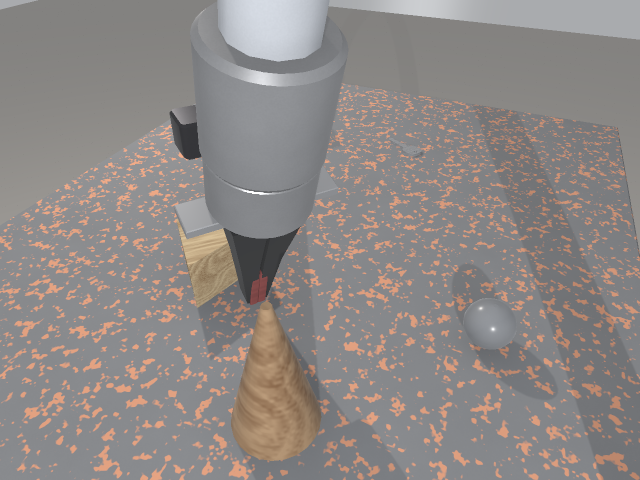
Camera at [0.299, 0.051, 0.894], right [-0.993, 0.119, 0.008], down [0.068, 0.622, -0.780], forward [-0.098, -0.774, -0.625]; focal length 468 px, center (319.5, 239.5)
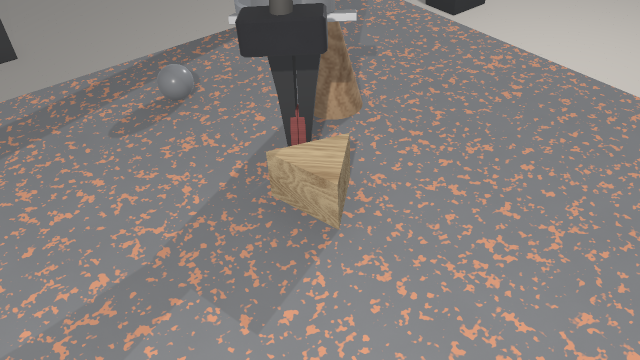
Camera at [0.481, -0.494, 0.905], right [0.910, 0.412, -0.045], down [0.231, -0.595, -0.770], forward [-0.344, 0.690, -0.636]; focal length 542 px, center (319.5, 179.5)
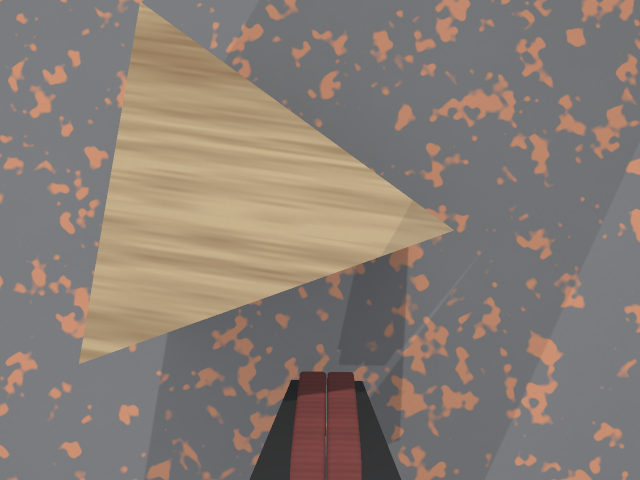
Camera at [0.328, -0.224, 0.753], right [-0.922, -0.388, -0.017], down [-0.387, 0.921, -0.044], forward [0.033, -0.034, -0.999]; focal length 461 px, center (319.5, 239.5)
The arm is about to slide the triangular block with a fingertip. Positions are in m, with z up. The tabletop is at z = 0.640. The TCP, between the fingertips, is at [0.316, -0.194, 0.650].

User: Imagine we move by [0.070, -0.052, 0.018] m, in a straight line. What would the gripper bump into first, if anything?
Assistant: The triangular block

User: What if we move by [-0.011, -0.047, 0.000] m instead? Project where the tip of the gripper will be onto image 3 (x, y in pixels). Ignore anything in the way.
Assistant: [454, 228]
